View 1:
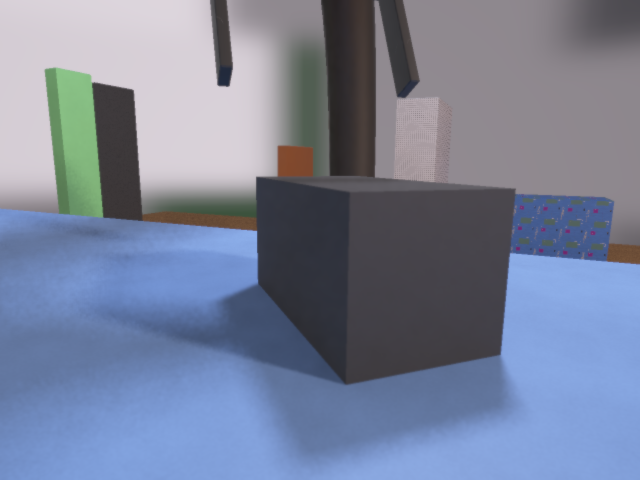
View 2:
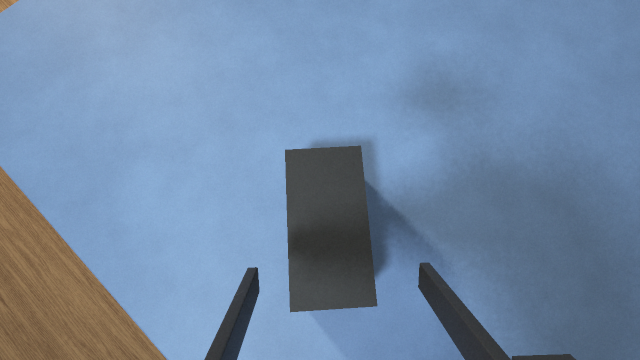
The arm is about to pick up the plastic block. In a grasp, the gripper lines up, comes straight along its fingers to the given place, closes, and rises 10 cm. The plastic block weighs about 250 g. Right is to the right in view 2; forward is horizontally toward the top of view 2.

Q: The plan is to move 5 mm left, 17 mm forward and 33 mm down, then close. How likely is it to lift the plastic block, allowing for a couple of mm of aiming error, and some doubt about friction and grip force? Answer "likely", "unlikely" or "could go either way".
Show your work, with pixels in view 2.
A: Open fingertips: [263, 244] and [388, 240]
Their height above the table: 57 mm
Way in: clear.
Between the pads: nothing. They close 3 mm short of it.
Answer: unlikely

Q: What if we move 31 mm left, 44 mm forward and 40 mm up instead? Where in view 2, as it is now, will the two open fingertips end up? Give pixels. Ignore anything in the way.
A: [158, 166] and [364, 162]
